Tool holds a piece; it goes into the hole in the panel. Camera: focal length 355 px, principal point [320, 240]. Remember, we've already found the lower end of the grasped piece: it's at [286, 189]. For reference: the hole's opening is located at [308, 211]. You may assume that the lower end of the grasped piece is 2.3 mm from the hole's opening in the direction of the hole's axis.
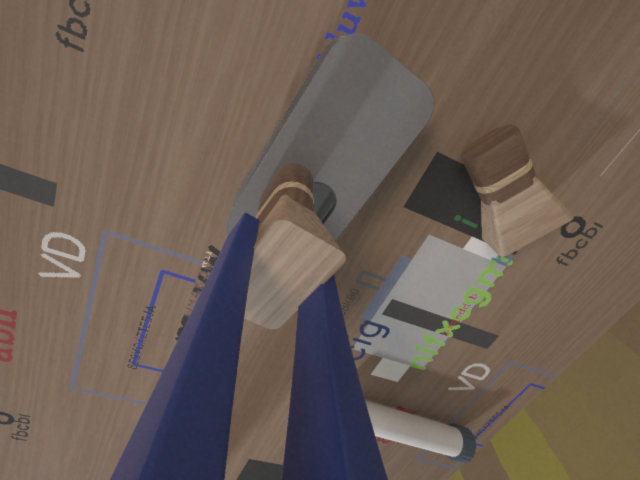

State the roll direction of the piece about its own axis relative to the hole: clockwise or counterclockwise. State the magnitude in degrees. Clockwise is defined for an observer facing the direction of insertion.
Clockwise, 1°
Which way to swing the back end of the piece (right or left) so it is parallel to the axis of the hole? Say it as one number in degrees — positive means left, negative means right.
-3
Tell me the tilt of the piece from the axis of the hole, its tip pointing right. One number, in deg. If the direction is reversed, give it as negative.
3
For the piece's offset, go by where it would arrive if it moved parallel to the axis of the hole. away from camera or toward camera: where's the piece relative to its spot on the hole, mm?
toward camera, 13 mm
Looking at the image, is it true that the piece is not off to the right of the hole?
Yes
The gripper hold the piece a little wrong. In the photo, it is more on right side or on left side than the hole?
Left side
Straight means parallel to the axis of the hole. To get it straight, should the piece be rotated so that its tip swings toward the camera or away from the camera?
Away from the camera
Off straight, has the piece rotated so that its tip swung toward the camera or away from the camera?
Toward the camera
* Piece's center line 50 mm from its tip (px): [279, 257]
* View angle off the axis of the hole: 24°
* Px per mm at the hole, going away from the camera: 1.8
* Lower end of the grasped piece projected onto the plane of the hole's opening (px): [286, 187]
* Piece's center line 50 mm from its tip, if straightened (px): [286, 241]
